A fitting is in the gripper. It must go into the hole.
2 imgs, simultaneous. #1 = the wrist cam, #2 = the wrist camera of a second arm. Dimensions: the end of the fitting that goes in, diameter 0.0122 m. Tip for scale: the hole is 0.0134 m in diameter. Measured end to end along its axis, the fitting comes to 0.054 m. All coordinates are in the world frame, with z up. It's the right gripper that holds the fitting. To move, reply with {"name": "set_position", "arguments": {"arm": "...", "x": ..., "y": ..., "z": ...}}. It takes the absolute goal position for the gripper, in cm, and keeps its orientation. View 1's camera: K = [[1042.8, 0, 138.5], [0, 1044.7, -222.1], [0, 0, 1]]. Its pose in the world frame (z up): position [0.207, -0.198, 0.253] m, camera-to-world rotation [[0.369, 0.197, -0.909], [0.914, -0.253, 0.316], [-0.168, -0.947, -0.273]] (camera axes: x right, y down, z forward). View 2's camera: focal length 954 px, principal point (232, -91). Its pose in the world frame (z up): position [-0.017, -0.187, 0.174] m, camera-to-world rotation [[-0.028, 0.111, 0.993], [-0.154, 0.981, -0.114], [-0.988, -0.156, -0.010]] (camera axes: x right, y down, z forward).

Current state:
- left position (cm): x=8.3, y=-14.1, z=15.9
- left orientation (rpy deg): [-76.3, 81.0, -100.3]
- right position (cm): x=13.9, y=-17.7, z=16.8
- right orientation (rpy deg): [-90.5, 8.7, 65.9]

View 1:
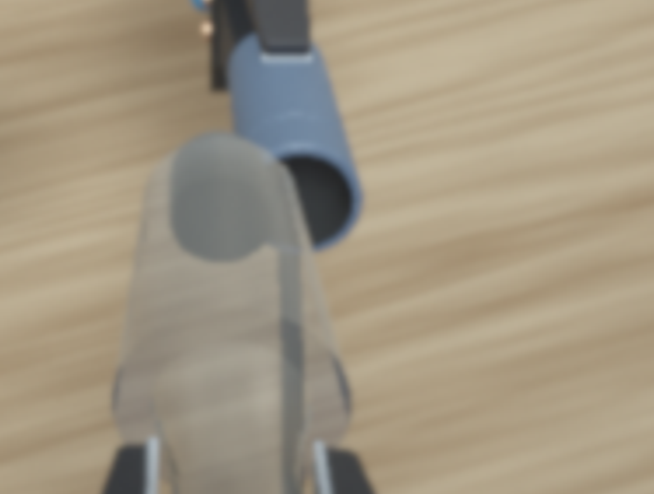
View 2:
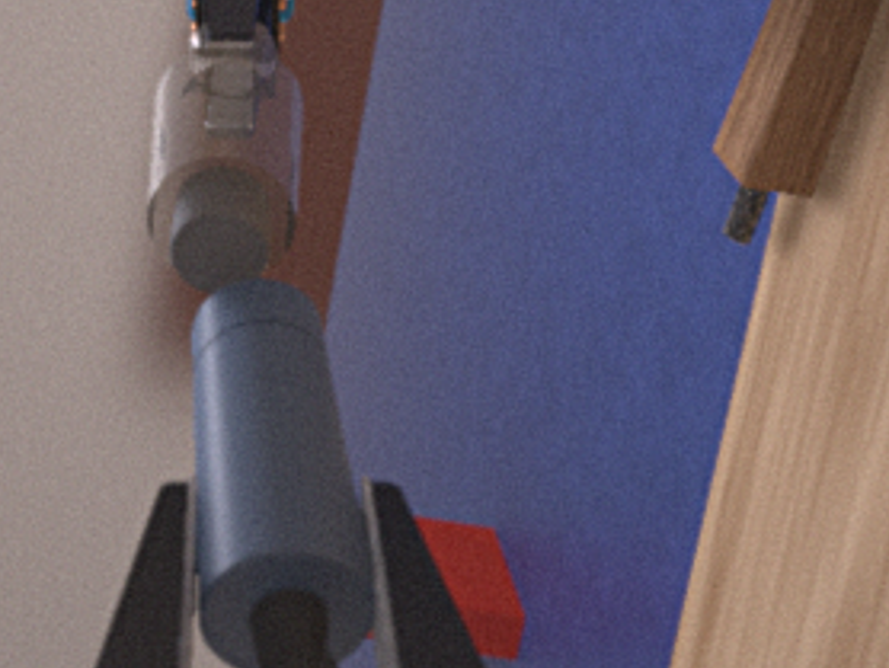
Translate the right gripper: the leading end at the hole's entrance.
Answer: {"name": "set_position", "arguments": {"arm": "right", "x": 14.3, "y": -16.8, "z": 16.2}}
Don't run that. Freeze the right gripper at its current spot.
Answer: {"name": "set_position", "arguments": {"arm": "right", "x": 13.9, "y": -17.7, "z": 16.8}}
